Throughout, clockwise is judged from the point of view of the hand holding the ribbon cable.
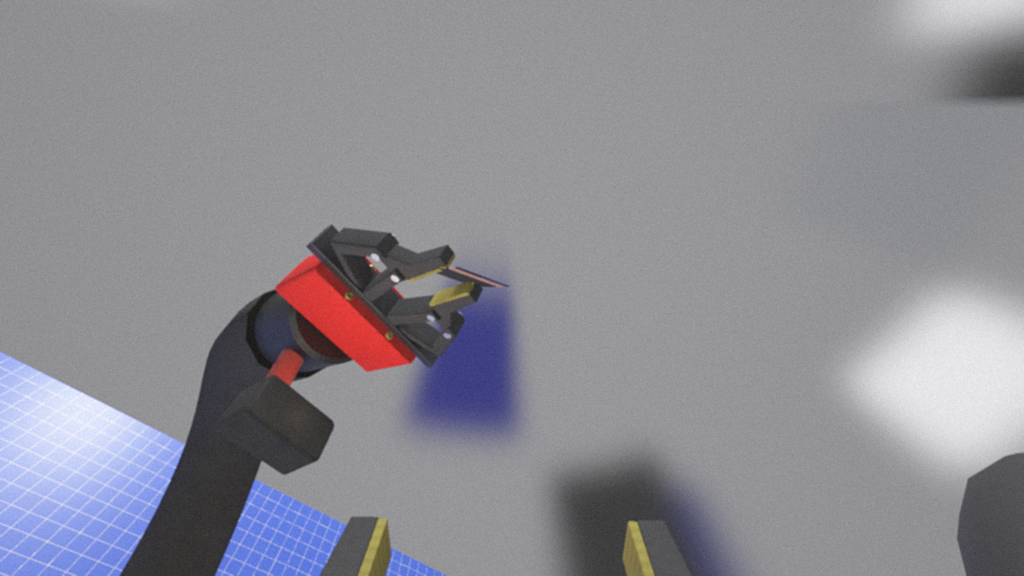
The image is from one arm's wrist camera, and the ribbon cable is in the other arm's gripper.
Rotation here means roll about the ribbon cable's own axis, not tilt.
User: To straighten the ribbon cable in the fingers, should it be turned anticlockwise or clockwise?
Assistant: Anticlockwise
